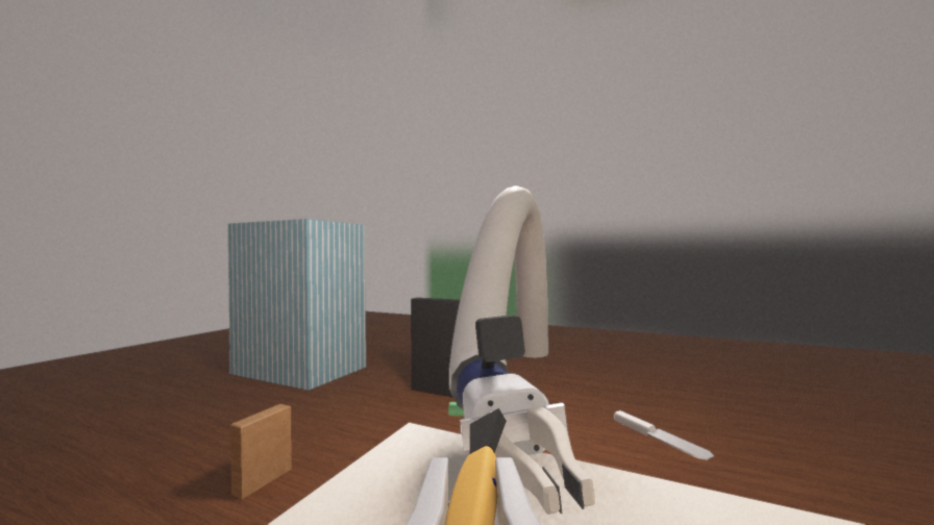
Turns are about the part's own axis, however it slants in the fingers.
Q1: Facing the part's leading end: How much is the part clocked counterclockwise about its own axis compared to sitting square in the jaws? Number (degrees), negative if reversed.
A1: -31
